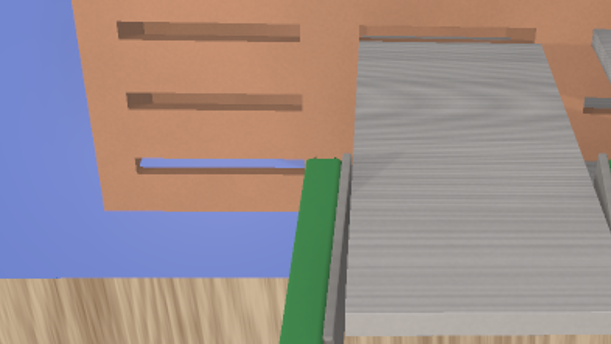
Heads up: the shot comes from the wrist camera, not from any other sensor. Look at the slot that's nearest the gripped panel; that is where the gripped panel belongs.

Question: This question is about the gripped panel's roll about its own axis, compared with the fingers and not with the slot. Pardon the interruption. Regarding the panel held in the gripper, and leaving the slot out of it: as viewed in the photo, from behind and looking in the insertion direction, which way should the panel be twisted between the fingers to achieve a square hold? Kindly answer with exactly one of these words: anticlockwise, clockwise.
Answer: anticlockwise
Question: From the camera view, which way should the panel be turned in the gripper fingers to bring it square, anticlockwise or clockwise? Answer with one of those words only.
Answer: anticlockwise
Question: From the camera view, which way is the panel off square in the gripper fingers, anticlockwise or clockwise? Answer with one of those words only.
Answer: clockwise
